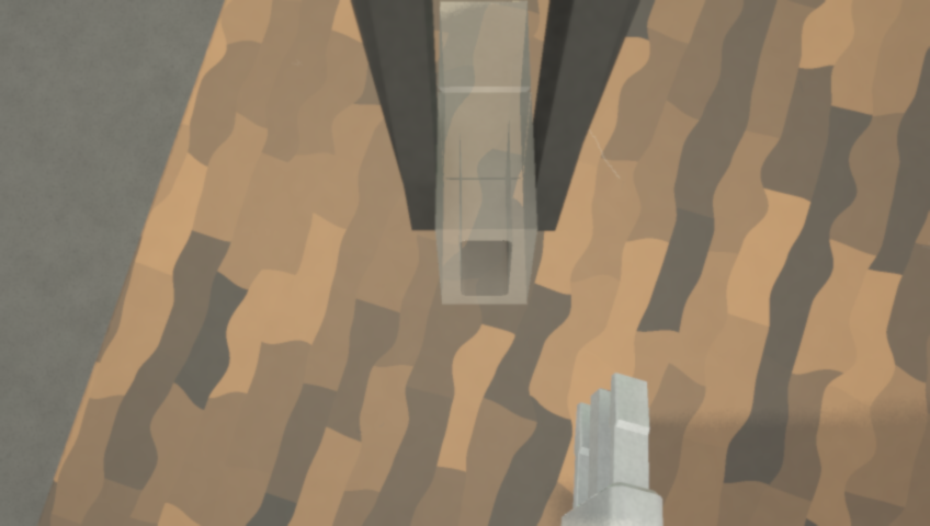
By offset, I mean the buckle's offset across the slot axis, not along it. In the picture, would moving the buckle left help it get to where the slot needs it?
Yes
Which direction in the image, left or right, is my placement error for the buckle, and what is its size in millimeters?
Right, 18.2 mm
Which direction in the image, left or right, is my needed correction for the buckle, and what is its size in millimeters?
Left, 18.2 mm
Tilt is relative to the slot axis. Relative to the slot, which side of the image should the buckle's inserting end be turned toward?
Left
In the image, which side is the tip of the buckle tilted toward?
Right
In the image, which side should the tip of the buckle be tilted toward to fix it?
Left
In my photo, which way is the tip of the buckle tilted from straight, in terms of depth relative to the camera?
Away from the camera
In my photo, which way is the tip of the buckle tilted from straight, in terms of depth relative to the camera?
Away from the camera
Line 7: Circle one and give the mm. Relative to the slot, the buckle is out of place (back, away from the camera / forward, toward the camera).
Back, away from the camera, 44.3 mm
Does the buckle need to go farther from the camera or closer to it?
Closer to the camera, by 44.3 mm.
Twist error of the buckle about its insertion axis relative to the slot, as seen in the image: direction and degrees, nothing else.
clockwise 20°
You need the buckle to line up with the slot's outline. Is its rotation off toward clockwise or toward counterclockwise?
It's off toward clockwise.
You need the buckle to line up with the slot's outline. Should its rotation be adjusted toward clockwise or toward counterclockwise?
It should be adjusted toward counterclockwise.
